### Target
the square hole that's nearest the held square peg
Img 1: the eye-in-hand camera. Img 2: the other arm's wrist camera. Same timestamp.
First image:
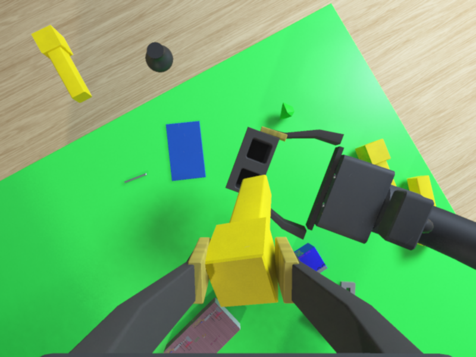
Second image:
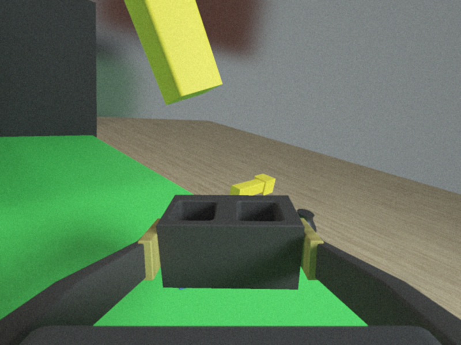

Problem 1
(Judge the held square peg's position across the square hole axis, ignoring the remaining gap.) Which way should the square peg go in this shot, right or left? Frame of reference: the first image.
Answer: It should go left.

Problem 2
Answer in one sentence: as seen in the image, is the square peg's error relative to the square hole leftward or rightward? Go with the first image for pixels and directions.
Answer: Its error is rightward.

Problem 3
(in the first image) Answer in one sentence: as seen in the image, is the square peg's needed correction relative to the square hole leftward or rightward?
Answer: Its needed correction is leftward.

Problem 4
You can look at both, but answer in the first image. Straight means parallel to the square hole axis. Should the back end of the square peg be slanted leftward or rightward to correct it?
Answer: It should be slanted rightward.

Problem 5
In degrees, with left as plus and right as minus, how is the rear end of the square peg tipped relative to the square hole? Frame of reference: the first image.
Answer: +7.6°

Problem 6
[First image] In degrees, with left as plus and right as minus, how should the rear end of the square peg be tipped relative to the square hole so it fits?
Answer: -7.6°

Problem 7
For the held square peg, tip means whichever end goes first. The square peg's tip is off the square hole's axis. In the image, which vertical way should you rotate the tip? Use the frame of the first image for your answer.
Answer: Down

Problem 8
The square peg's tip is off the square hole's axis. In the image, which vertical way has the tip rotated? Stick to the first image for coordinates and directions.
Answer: Up

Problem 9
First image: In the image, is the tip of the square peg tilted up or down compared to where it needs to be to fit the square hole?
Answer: up

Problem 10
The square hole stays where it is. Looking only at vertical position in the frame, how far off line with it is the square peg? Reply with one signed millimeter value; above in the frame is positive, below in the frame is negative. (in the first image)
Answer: +1 mm

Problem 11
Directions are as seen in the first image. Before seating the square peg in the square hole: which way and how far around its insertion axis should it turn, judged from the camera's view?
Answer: clockwise 35.0°

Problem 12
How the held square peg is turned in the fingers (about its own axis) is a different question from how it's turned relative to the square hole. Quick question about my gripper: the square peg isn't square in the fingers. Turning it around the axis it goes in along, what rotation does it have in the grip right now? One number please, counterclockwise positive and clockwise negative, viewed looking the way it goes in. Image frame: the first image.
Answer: 15.1°

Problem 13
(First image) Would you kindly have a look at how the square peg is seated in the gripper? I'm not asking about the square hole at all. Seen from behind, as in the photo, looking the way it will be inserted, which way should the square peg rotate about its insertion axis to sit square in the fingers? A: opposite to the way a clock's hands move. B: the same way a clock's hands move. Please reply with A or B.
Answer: B
